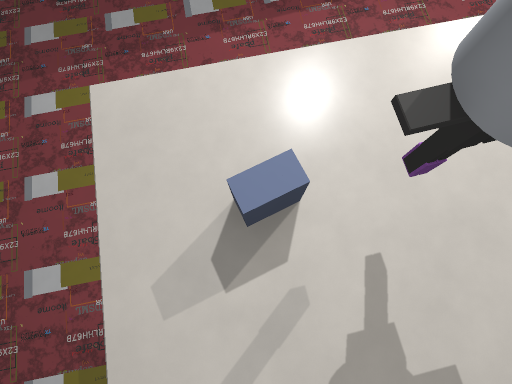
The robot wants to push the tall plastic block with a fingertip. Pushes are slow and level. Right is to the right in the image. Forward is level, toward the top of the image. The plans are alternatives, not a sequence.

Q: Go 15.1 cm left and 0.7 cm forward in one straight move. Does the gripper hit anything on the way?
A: No

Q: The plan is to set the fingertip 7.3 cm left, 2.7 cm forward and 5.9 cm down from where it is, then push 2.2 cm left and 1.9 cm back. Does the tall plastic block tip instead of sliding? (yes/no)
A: no

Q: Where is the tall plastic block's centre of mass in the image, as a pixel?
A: [267, 191]
